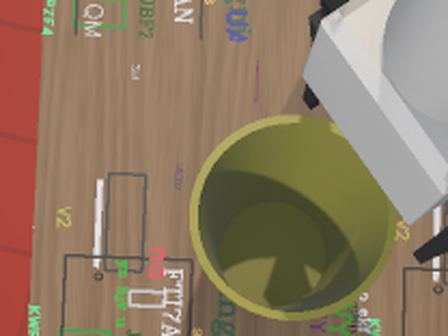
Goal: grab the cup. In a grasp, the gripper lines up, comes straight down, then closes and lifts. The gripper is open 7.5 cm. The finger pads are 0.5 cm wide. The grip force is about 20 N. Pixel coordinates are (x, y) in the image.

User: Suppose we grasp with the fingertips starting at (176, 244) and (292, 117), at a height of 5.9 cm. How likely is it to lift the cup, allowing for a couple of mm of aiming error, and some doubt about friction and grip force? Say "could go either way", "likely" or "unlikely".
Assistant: could go either way
